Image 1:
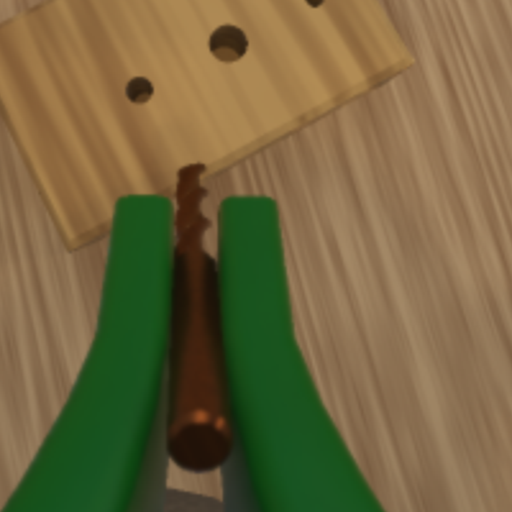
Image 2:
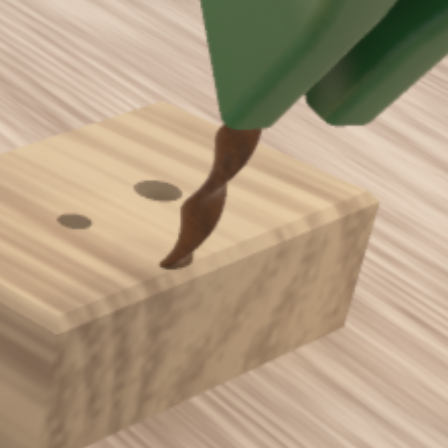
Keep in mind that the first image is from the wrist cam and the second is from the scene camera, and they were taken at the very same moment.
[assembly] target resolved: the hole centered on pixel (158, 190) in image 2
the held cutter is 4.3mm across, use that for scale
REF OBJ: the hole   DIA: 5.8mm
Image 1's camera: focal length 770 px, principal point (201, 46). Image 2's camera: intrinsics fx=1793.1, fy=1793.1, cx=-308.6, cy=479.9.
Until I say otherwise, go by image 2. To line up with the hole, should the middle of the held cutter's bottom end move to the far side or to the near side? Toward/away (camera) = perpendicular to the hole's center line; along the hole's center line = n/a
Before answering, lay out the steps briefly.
Image 2: bottom at (176, 262), hole at (158, 190)
Image 1: bottom at (191, 170), hole at (228, 43)
Let g be the gap along the axis, d the offset away from image 2's camera, and s the offset to the right in image 2
s ≈ 3.7 mm
In image 2 it looks -7.4 mm out along the axis: 0.91 g + 0.41 d = -7.4
In image 1 it looks -18.7 mm out along the axis: 0.23 g + 0.94 d - 0.26 s = -18.7
Solving: g = 0.4 mm, d = -19.0 mm
Final answer: Far side

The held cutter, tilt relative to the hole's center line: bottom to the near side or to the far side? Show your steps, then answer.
If it were straight, the held cutter would be seen about 64° from end-on
It's seen about 46° from end-on
Its top leans 64 - 46 = 18° to the near side, so its bottom points to the far side
Final answer: Far side

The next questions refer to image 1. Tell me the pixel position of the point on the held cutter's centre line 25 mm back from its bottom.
(193, 237)

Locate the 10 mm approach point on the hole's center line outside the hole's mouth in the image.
(231, 26)

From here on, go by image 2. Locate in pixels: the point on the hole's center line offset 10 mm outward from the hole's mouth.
(174, 113)

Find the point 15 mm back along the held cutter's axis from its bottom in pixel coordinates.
(222, 166)

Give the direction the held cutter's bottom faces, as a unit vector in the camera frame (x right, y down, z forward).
[-0.11, 0.57, 0.82]

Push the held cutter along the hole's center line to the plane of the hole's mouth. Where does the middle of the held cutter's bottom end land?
(175, 266)

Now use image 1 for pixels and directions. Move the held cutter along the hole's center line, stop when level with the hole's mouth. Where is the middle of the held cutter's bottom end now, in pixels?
(191, 170)

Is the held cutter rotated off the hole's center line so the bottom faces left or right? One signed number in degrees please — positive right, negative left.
-1

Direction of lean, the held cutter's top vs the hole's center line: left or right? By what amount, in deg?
1 degree right
